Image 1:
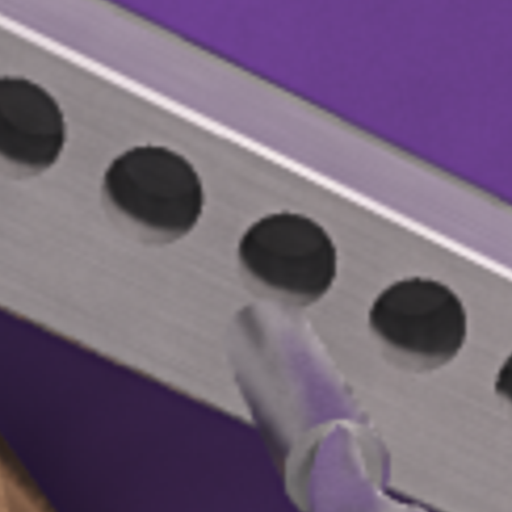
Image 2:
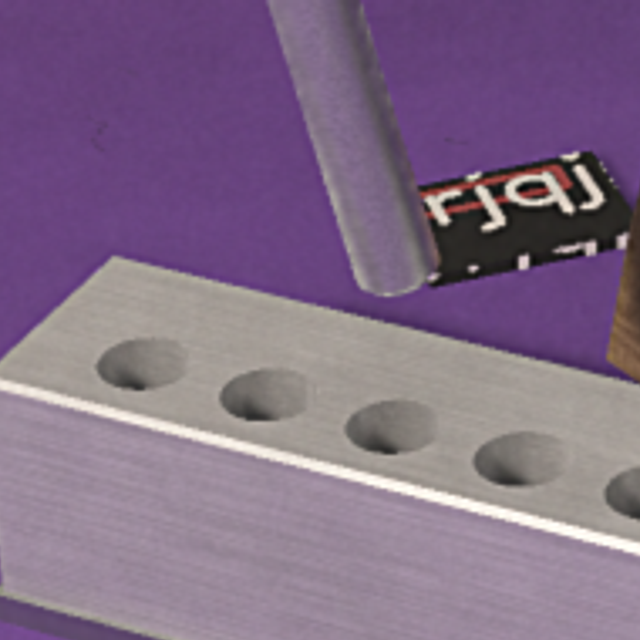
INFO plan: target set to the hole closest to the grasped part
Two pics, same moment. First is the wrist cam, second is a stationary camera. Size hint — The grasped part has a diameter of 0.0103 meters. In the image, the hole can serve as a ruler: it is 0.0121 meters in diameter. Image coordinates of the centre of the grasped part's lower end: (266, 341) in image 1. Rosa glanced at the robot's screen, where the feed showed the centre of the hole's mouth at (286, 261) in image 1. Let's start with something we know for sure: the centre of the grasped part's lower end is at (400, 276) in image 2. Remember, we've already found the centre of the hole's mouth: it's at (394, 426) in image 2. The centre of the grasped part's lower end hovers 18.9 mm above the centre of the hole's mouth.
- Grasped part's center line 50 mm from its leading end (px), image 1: (354, 502)
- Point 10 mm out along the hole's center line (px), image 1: (284, 285)
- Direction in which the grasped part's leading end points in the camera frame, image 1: [-0.23, -0.38, 0.89]
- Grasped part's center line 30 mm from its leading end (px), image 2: (333, 62)
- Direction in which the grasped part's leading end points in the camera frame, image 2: [0.23, 0.77, 0.59]
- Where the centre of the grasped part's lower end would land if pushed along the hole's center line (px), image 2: (410, 408)
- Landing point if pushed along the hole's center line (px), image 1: (272, 293)

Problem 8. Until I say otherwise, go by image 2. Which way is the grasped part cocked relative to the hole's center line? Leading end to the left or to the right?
Right

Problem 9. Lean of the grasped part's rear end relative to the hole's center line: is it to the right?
No

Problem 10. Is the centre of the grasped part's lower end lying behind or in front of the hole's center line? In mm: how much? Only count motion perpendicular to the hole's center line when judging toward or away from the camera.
Behind, 3.7 mm

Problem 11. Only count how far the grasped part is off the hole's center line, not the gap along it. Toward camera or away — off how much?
3.7 mm away from the camera.
